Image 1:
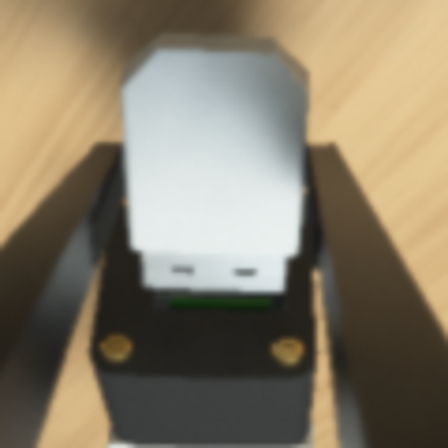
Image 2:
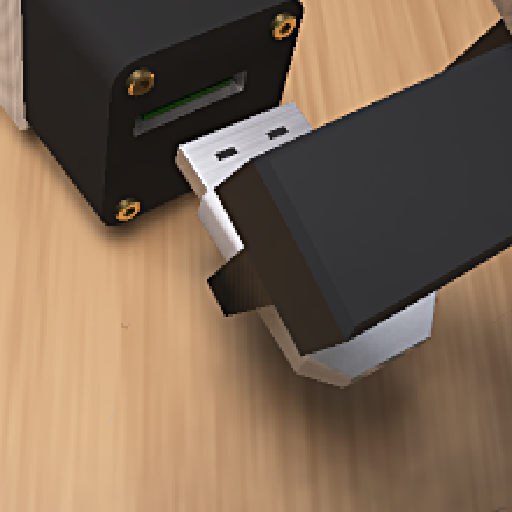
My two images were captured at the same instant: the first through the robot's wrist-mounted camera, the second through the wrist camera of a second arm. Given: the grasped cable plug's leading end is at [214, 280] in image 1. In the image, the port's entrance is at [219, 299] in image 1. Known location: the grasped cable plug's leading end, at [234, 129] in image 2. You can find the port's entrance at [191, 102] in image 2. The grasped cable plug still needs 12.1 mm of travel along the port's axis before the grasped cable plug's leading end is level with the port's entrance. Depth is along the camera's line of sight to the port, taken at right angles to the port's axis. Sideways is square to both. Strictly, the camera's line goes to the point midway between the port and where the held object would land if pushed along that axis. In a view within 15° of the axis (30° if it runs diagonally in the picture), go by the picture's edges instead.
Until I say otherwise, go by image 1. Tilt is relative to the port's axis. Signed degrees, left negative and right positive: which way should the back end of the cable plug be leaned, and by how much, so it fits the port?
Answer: -3°
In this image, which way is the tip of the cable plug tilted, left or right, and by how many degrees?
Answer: Left, 3 degrees
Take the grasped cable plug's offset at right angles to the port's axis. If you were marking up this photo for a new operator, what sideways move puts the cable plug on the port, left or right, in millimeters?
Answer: Right, 0.8 mm
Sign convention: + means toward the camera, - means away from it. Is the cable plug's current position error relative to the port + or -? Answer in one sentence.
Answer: The error is +.
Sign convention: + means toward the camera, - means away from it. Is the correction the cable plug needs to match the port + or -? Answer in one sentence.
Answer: The correction is -.
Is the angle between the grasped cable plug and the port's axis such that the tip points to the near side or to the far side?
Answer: Near side
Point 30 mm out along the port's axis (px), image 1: [213, 196]
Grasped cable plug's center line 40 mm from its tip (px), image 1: [215, 95]
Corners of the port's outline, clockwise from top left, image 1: [155, 286], [285, 287], [285, 310], [153, 309]
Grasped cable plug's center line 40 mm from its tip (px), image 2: [358, 316]
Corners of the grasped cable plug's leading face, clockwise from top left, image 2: [178, 145], [293, 100], [286, 115], [173, 160]
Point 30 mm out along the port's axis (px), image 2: [288, 216]
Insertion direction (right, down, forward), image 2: [-0.51, -0.76, 0.40]
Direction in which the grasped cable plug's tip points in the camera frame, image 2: [-0.47, -0.84, 0.28]
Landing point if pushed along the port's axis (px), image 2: [195, 85]
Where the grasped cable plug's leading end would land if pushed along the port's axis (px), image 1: [216, 317]
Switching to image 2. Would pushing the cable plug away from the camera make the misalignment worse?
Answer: No
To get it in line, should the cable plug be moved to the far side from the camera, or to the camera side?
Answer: To the far side from the camera, 3.5 mm.
